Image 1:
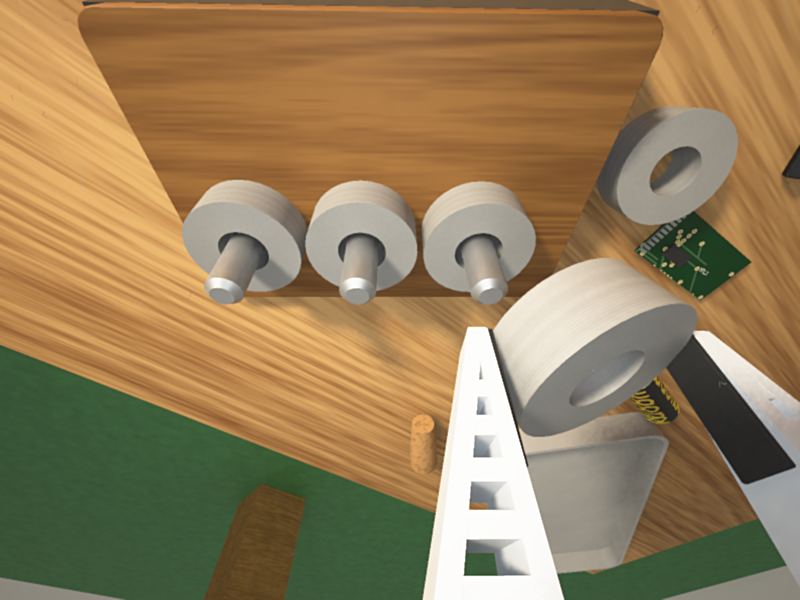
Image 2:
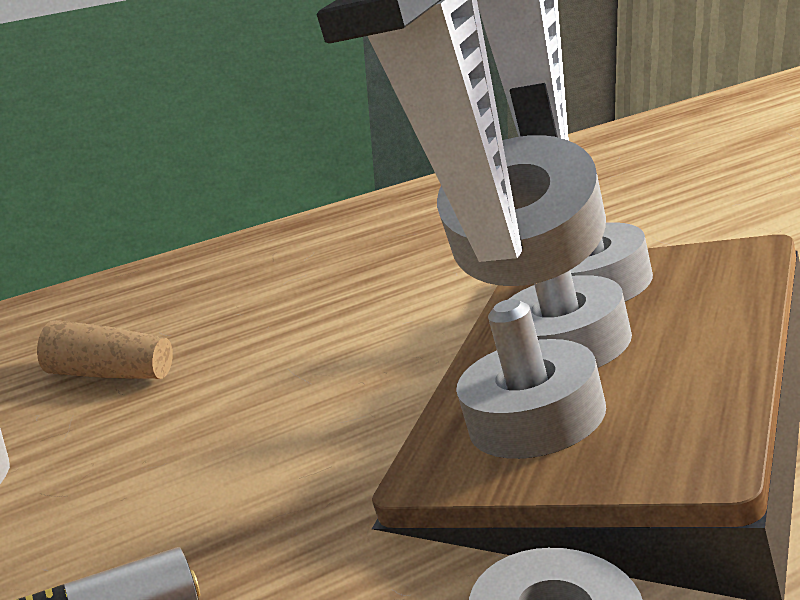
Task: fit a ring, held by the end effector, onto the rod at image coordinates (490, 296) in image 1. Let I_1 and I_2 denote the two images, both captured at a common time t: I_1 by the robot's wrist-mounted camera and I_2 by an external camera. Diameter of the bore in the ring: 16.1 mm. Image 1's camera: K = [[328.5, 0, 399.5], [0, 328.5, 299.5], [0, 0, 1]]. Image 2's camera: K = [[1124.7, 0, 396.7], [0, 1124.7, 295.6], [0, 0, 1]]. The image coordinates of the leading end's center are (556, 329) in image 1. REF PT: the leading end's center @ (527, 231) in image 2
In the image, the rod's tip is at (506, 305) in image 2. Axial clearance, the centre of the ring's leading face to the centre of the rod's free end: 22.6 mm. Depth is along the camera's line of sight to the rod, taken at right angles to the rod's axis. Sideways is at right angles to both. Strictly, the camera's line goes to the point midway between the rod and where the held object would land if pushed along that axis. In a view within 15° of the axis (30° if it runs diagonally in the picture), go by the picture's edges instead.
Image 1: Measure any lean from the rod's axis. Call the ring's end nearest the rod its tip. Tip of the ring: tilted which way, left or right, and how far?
19° to the left
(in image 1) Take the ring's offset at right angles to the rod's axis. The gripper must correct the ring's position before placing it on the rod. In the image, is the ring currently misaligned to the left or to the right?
To the right
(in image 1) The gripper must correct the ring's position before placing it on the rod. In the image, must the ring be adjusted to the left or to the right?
To the left
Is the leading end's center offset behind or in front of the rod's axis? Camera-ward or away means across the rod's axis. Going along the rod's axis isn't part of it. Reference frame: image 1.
in front
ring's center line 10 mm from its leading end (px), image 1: (591, 364)
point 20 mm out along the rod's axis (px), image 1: (506, 353)
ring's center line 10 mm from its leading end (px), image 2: (518, 199)
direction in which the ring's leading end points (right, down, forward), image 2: [0.28, 0.69, 0.67]
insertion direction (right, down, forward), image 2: [0.27, 0.88, 0.38]
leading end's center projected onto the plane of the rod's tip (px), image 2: (548, 314)
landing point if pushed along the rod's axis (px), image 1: (528, 263)
